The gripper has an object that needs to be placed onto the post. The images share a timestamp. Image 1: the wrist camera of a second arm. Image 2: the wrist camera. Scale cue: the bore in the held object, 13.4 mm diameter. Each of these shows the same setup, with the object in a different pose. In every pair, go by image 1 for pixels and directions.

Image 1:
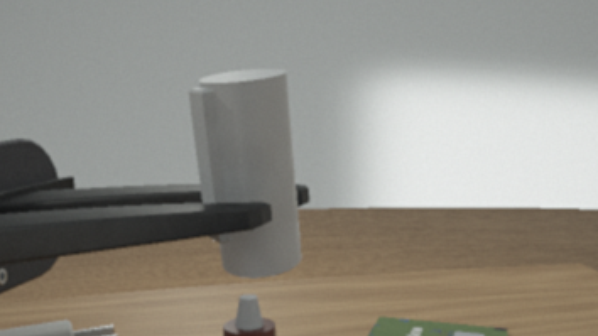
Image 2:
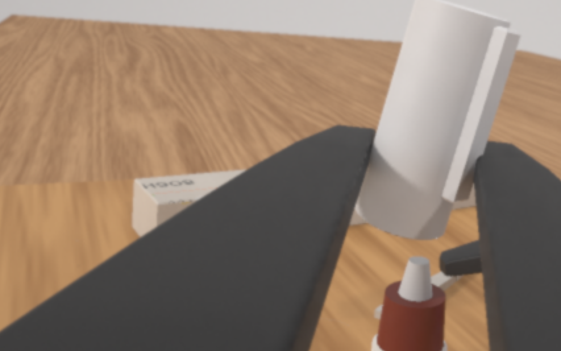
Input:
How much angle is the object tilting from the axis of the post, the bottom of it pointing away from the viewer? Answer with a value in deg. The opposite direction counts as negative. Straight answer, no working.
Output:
9.5

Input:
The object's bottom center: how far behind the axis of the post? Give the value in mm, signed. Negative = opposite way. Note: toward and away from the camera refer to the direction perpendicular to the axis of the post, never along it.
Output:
3.3
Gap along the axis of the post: 6.7 mm

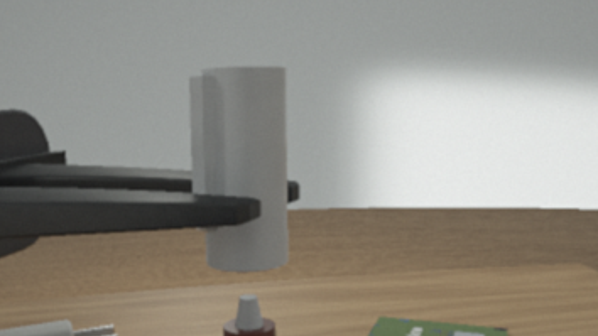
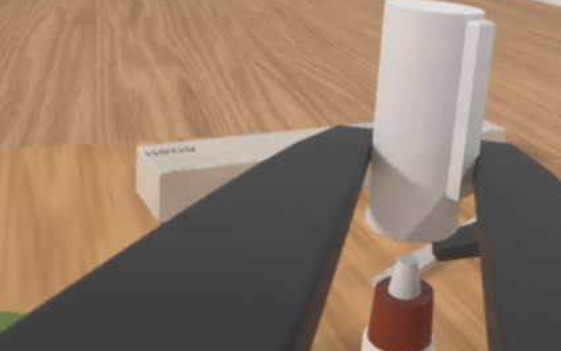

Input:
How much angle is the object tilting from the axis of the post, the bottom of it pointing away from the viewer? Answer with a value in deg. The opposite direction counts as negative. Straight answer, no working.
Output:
-0.2

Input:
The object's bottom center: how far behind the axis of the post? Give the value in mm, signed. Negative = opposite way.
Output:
0.1
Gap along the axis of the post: 7.4 mm

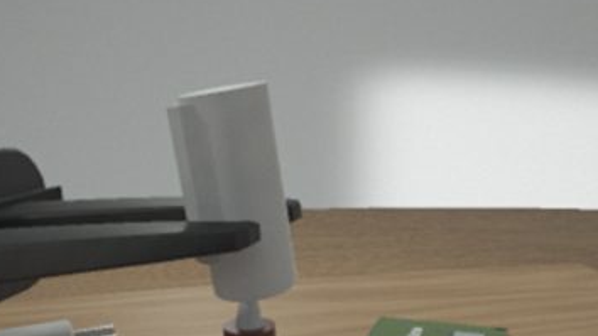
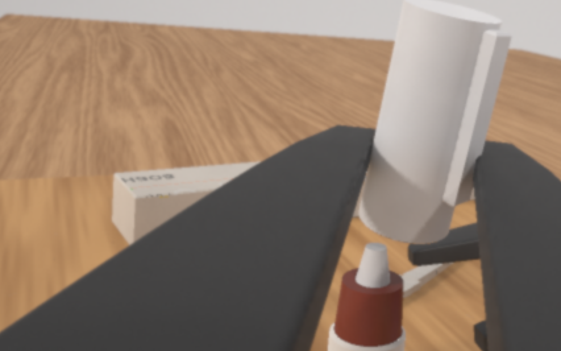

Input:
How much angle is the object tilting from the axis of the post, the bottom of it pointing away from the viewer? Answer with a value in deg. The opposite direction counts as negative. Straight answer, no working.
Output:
4.0

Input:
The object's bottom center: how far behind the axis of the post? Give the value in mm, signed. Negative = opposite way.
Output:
-5.4
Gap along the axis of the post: 3.9 mm

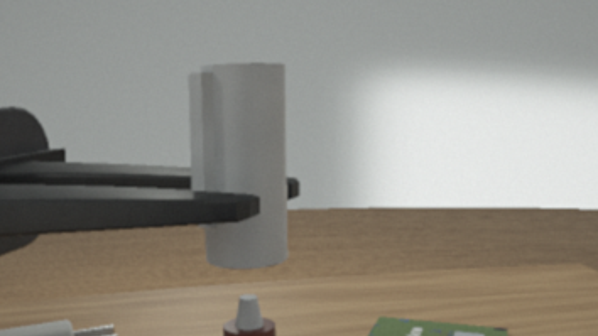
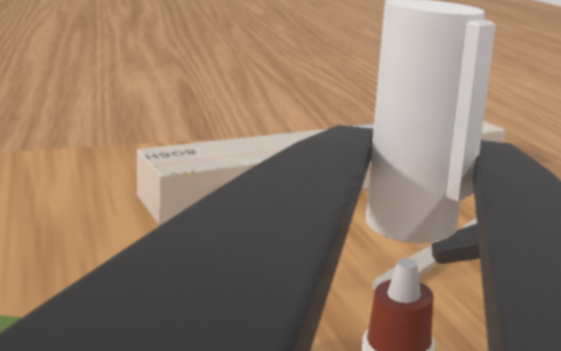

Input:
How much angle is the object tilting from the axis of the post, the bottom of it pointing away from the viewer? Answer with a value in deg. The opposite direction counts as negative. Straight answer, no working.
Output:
0.0

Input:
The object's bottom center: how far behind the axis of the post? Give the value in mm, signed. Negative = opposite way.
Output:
0.0
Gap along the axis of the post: 8.1 mm

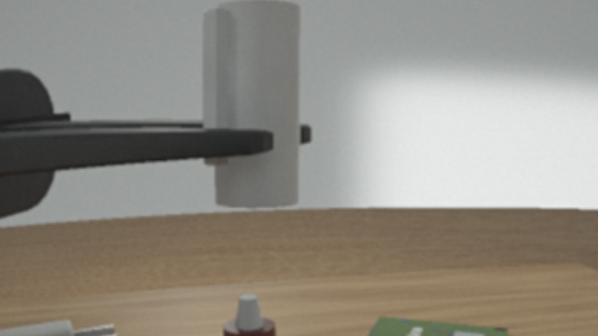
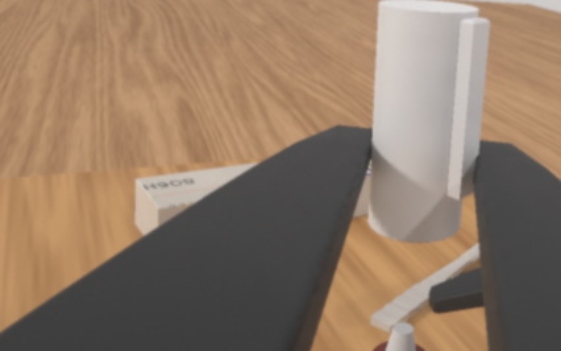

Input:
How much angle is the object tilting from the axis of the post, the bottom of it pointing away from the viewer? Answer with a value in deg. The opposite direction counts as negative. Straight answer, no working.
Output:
-2.0

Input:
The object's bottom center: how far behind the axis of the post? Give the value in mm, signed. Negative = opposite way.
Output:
-1.0
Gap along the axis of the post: 19.9 mm

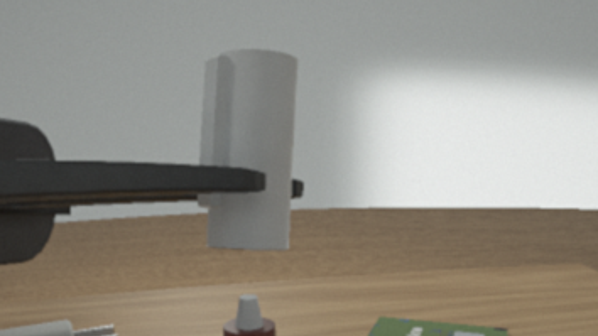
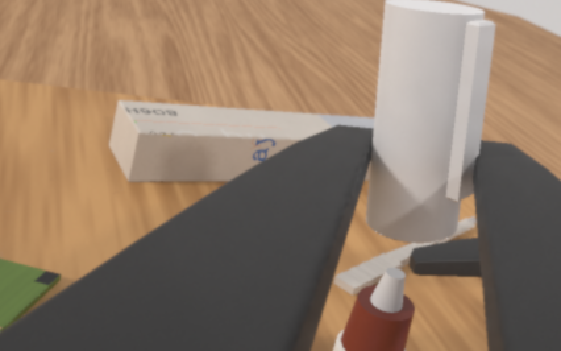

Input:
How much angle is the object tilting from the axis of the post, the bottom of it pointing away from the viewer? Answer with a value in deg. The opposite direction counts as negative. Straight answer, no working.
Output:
-10.1

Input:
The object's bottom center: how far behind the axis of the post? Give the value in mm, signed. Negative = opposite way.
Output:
-0.1
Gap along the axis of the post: 10.4 mm
